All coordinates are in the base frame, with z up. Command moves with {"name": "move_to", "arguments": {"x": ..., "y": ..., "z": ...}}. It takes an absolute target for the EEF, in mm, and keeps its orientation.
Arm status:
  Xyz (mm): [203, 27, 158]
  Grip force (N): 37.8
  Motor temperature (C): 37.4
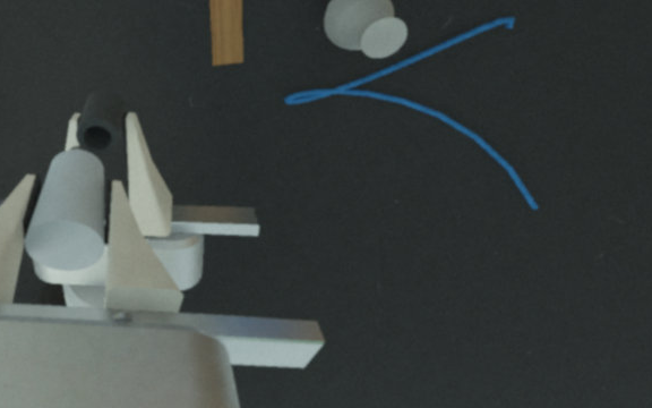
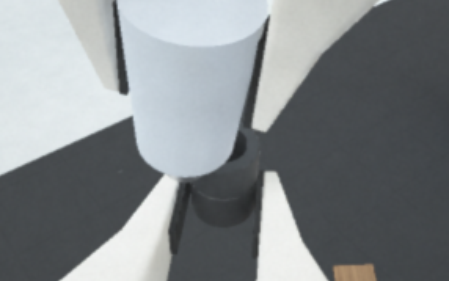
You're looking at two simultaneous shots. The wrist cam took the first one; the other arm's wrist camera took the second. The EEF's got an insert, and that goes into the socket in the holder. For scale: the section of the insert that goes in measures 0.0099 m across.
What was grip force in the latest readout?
37.8 N
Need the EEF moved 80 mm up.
{"name": "move_to", "arguments": {"x": 203, "y": 27, "z": 238}}
